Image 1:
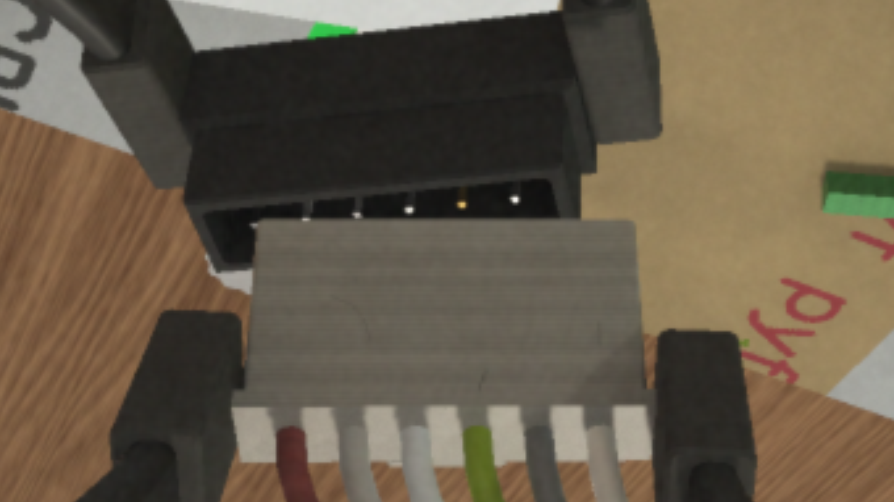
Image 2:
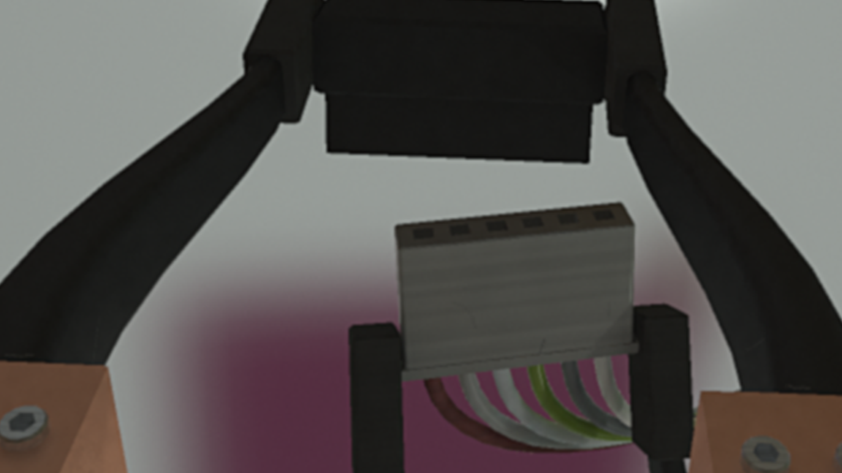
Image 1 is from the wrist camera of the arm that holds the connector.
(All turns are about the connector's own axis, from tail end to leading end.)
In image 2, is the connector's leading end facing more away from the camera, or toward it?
toward
